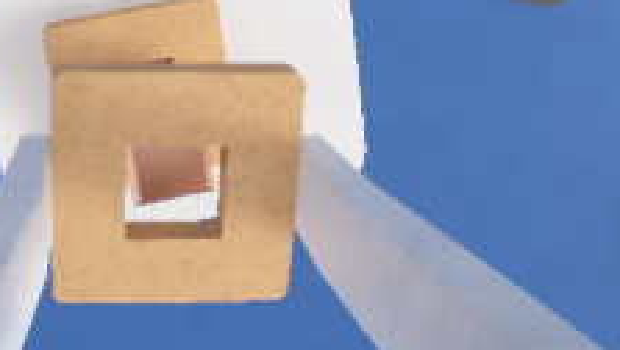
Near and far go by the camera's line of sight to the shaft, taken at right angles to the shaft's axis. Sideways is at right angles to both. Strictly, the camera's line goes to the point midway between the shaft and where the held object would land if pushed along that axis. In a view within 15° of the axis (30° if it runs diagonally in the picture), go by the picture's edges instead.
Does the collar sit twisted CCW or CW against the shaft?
It sits twisted 11° CW.

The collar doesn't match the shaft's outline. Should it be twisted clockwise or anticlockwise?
anticlockwise

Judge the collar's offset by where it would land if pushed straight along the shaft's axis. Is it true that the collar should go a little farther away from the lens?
Yes
